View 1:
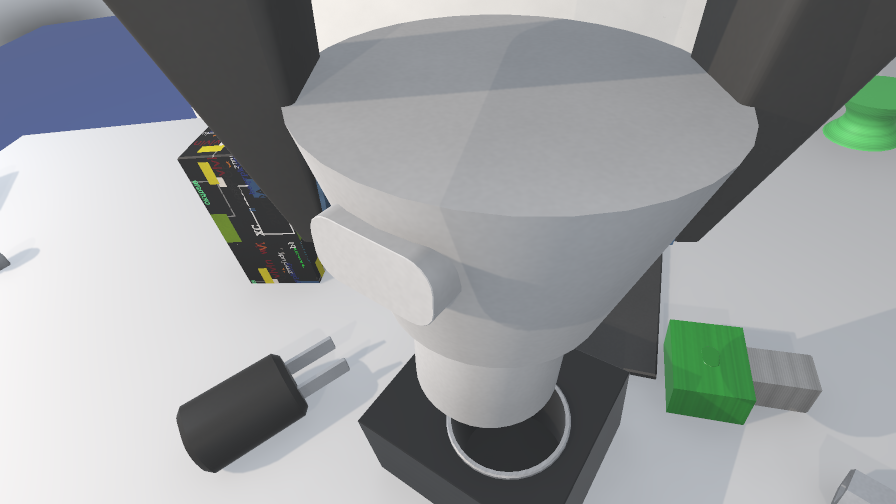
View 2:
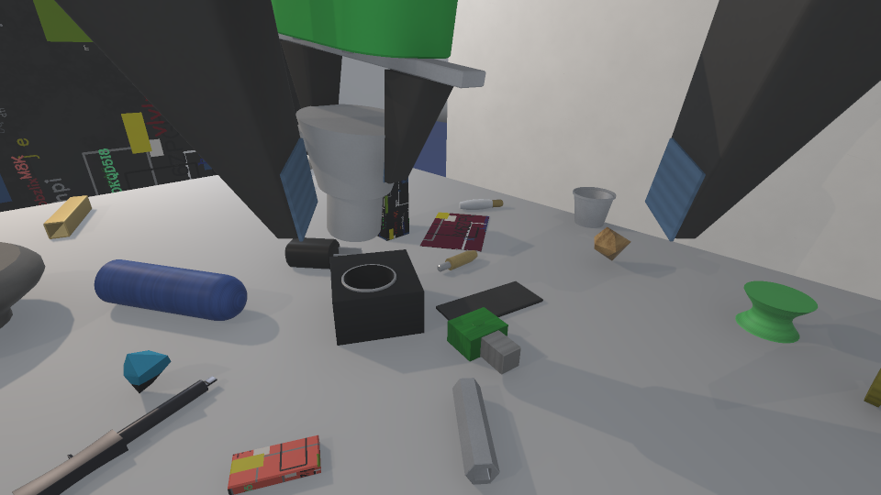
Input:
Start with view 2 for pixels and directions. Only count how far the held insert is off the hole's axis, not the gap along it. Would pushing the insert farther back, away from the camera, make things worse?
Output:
No
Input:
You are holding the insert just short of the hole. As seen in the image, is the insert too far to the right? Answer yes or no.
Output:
No
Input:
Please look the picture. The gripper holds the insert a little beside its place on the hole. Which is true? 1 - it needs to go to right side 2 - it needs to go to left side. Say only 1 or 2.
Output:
1
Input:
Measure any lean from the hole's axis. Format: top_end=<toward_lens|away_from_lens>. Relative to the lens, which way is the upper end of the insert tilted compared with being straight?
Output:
top_end=toward_lens
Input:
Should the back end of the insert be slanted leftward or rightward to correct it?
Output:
It should be slanted leftward.
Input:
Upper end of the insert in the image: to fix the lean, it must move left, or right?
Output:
left
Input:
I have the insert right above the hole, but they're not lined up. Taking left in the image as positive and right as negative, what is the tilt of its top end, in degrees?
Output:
-6°
